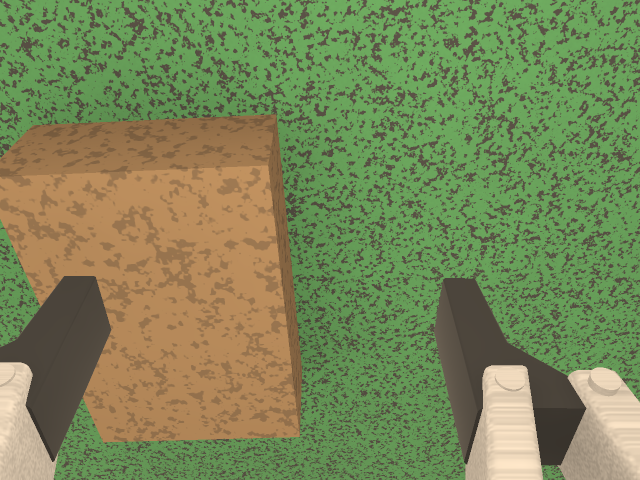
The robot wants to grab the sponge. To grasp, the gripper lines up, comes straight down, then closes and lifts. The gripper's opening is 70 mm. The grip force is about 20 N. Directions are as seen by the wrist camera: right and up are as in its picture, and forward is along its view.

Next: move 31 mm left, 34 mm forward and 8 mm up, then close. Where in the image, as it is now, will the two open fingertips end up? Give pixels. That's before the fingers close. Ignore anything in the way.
(36, 259) and (297, 261)

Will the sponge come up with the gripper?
Yes

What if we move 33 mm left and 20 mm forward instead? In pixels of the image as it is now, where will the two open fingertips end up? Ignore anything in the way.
(2, 295) and (287, 296)

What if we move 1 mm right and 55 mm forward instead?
(177, 284) and (405, 285)
